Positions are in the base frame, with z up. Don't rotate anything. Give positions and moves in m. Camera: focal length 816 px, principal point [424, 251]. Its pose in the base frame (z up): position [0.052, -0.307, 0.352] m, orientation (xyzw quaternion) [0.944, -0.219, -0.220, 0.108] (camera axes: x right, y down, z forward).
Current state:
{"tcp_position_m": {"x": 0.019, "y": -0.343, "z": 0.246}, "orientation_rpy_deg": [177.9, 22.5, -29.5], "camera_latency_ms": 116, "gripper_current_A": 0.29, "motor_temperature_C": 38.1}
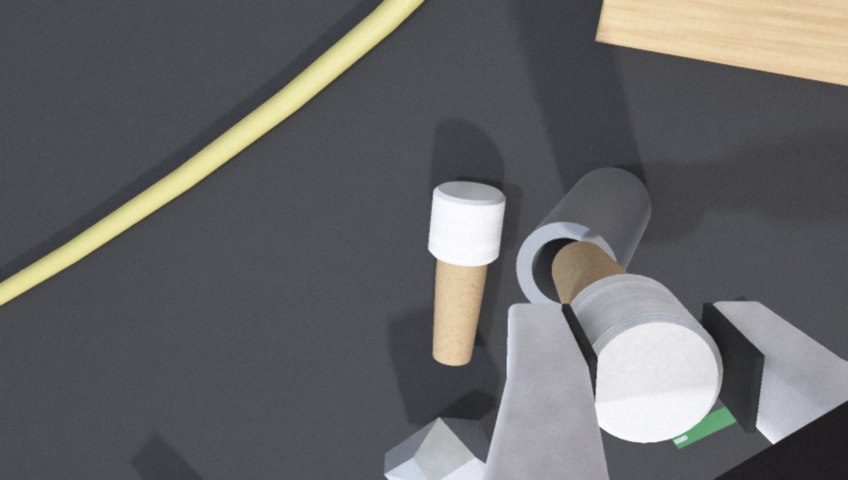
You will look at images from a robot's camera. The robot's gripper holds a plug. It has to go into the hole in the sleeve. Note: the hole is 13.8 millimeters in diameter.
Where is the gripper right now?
{"x": 0.019, "y": -0.343, "z": 0.246}
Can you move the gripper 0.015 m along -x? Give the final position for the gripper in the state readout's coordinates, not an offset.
{"x": 0.004, "y": -0.343, "z": 0.246}
